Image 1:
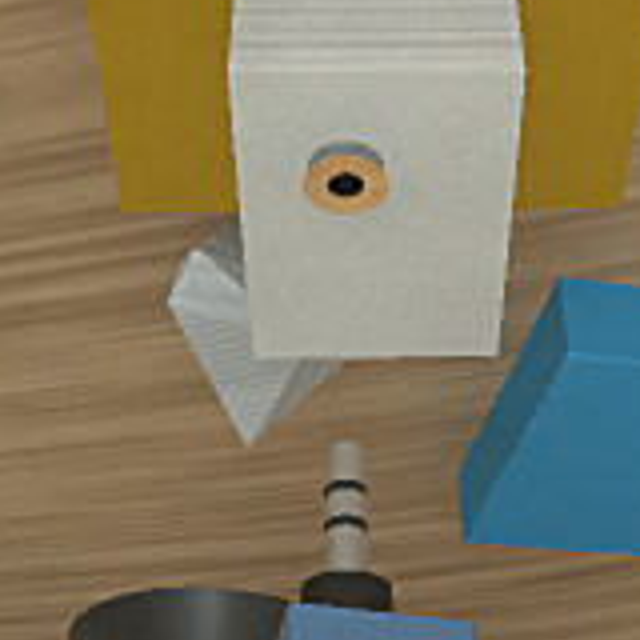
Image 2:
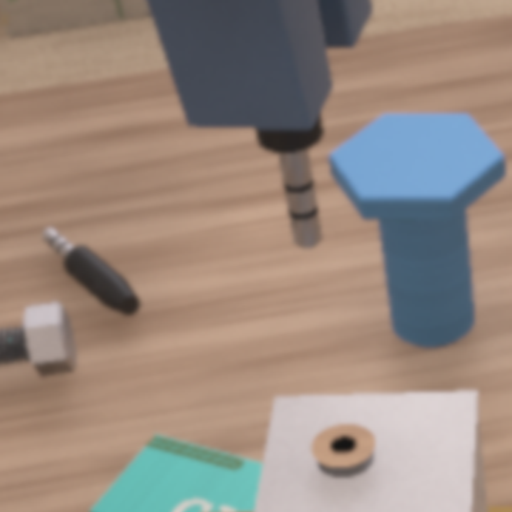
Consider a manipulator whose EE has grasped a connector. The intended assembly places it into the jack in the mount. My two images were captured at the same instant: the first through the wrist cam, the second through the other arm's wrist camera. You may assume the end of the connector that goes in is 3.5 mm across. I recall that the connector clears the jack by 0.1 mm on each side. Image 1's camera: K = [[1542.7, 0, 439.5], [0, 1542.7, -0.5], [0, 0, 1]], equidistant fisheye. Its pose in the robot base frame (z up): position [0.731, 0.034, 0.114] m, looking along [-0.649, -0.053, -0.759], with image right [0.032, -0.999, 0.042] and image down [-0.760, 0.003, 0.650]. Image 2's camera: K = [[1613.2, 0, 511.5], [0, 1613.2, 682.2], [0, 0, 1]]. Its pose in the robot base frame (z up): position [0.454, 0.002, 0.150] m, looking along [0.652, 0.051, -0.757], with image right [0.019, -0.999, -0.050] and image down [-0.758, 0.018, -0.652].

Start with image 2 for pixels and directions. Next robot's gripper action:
It's lined up and straight, so push it straight in.
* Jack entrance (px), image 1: (345, 185)
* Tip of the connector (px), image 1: (345, 448)
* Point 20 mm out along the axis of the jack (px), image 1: (345, 345)
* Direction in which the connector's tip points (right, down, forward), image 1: [-0.04, -0.65, 0.76]
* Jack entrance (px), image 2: (343, 445)
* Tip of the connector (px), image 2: (308, 243)
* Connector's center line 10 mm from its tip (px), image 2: (295, 167)
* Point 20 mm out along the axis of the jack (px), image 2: (322, 321)
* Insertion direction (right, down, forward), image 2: [0.05, 0.65, 0.76]
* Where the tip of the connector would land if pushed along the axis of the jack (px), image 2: (342, 444)
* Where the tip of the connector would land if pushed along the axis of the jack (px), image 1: (344, 184)
